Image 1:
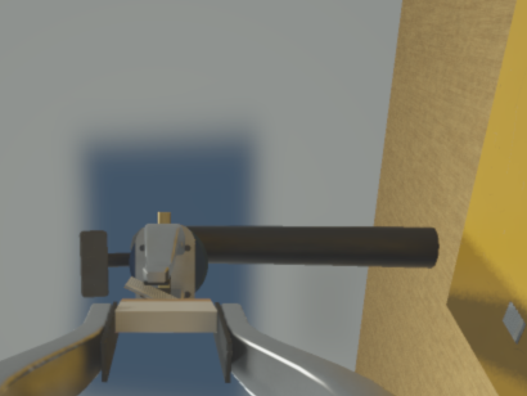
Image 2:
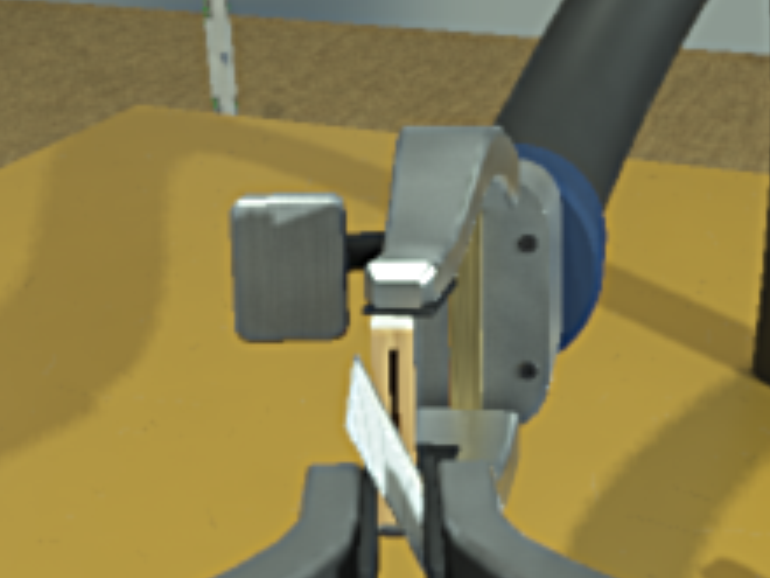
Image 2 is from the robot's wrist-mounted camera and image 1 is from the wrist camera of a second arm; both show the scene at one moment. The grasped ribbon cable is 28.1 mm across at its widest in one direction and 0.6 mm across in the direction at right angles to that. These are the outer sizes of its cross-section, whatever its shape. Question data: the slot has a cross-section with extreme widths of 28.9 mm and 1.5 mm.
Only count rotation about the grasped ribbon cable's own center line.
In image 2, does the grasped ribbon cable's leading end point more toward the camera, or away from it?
away
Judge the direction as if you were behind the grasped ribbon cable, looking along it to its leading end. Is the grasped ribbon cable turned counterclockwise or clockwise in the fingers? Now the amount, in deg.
counterclockwise, 25°
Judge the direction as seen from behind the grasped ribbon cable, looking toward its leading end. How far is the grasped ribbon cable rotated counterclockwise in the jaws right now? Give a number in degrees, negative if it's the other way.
25
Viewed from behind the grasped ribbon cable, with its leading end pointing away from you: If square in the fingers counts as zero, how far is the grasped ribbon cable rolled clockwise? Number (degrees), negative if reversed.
-25
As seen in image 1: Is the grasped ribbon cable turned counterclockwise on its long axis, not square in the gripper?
no
